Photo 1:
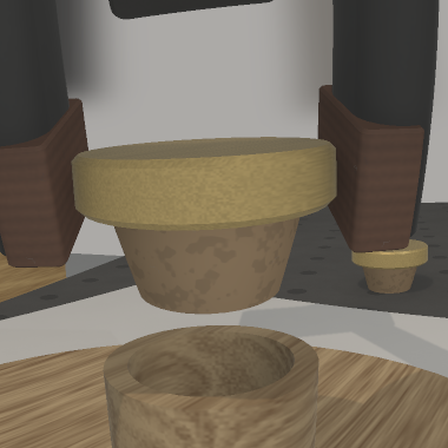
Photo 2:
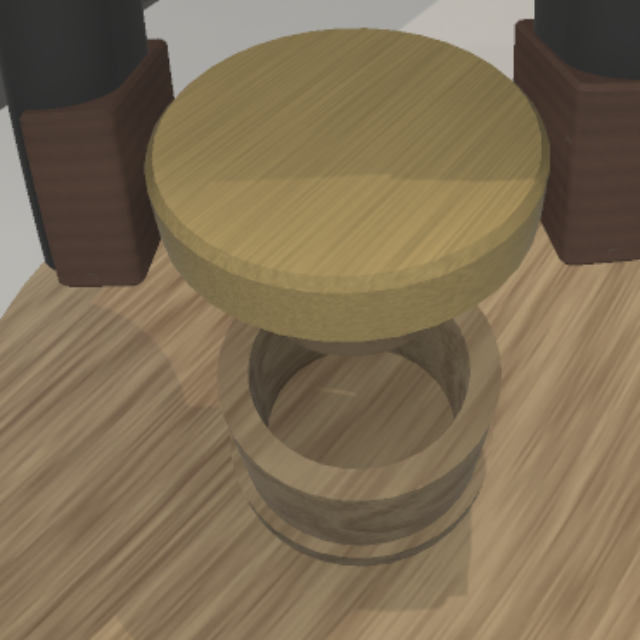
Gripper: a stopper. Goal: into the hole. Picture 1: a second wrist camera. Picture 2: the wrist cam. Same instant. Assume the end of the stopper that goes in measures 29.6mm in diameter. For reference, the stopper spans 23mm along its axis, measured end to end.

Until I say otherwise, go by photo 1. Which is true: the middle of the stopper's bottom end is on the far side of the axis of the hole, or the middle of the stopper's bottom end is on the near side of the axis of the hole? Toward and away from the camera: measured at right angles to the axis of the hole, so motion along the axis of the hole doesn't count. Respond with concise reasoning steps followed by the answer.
Photo 1: lower end at (209, 286), hole at (210, 359)
Photo 2: lower end at (352, 277), hole at (358, 365)
Let g be the gap along the axis, d the offset away from photo 1's camera, and s the offset to the right in photo 1
s ≈ 0.3 mm
In photo 1 it looks 12.2 mm out along the axis: 0.92 g + 0.39 d = 12.2
In photo 2 it looks 10.7 mm out along the axis: 0.47 g - 0.88 d = 10.7
Solving: g = 15.0 mm, d = -4.1 mm
Answer: Near side
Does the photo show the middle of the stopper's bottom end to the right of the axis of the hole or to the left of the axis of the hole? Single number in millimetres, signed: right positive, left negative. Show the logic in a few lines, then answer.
Lower end at (209, 286), hole at (210, 359)
Gap along the axis ≈ 15.0 mm
Pushed straight in, it lands at (212, 368)
Its miss has a component of 1.6 px right
Scale that way ≈ 5.65 px/mm
Offset = 1.6 / 5.65 = 0.3 mm
Answer: 0.3
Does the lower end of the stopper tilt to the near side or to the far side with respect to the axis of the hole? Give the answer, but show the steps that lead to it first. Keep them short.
If it were straight, the stopper would be seen about 75° from end-on
It's seen about 70° from end-on
Its tail end leans 75 - 70 = 5° to the near side, so its lower end points to the far side
Answer: Far side
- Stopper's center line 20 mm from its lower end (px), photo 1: (204, 166)
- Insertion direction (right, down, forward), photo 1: [0.05, 1.00, 0.03]
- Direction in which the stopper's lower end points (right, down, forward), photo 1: [0.06, 0.99, 0.13]
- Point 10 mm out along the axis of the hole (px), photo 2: (357, 327)
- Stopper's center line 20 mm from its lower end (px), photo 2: (346, 151)
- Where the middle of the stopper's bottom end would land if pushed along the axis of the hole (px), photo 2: (355, 339)
